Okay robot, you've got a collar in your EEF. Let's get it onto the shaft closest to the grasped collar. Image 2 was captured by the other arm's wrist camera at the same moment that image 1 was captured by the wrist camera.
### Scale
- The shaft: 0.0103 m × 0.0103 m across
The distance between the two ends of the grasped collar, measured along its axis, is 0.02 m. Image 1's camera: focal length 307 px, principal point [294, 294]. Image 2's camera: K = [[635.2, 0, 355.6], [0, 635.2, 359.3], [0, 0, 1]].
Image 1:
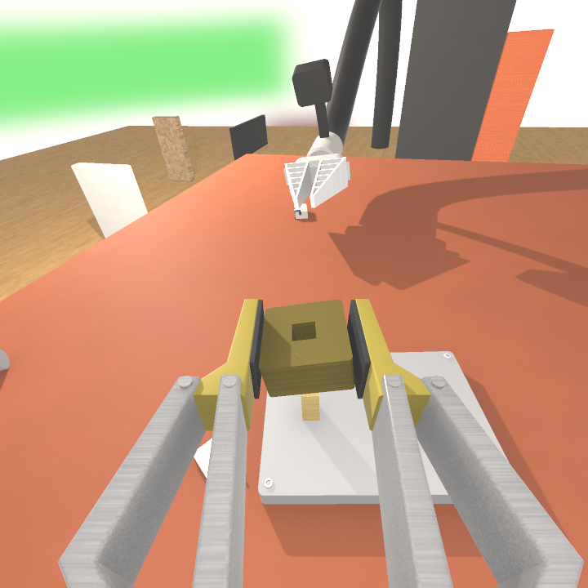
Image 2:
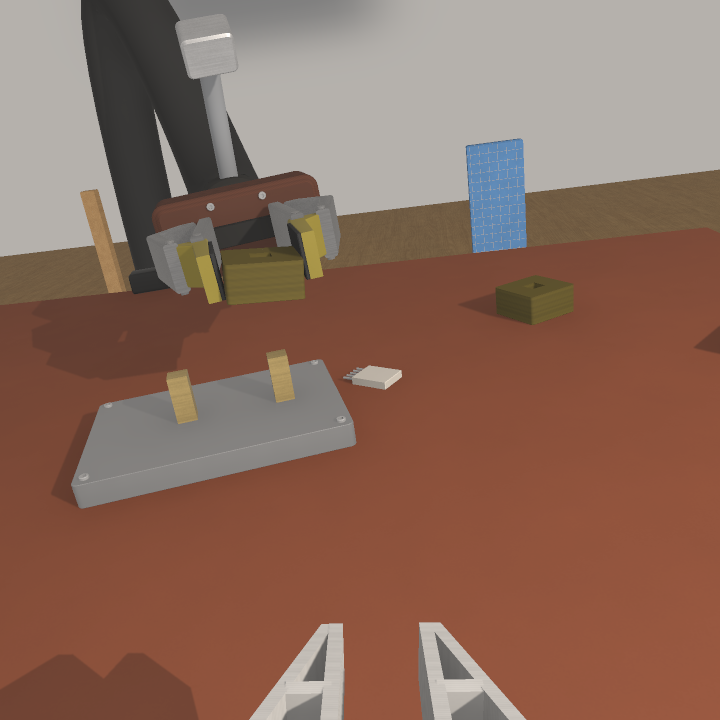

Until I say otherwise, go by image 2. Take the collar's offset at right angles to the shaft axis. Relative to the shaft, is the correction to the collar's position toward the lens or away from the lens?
Toward the lens
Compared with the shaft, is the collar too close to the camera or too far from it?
Too far
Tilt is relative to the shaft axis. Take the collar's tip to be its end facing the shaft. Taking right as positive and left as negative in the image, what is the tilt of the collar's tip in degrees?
-7°
